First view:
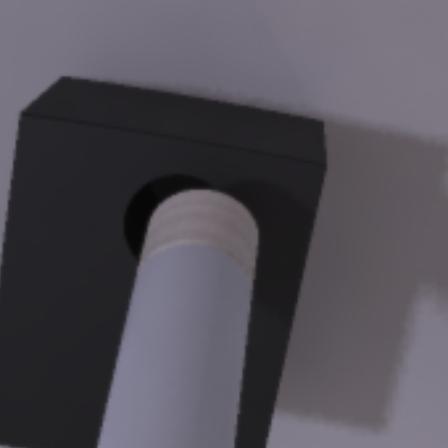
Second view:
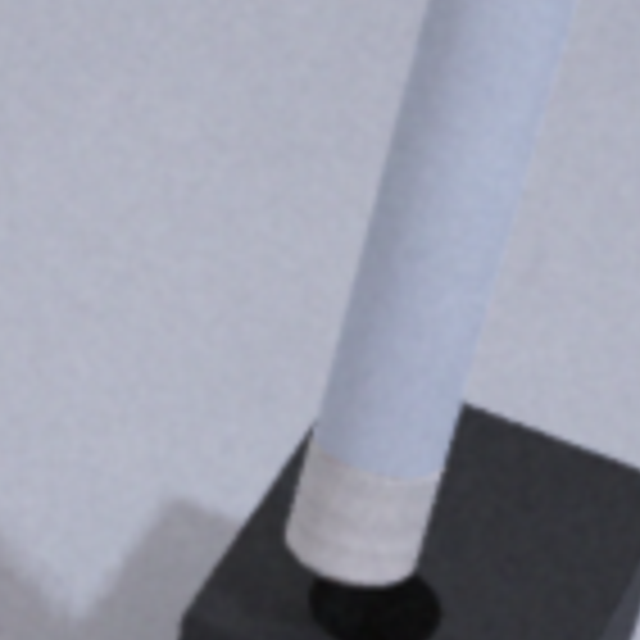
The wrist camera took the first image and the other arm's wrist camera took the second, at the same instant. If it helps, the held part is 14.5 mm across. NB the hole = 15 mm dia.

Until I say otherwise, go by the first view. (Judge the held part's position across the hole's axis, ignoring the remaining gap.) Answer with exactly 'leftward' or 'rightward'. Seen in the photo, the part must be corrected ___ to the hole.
leftward
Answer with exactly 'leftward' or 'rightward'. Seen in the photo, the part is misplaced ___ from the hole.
rightward
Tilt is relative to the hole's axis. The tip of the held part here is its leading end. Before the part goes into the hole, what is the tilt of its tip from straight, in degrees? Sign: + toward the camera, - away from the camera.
+18°
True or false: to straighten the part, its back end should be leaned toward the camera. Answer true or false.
true
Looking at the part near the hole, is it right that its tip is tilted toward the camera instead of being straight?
Yes
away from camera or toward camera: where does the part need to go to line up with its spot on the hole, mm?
away from camera, 2 mm
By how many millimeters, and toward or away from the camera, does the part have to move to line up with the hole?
2 mm away from the camera.
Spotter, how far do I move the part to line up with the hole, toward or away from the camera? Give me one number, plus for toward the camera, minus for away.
-2 mm
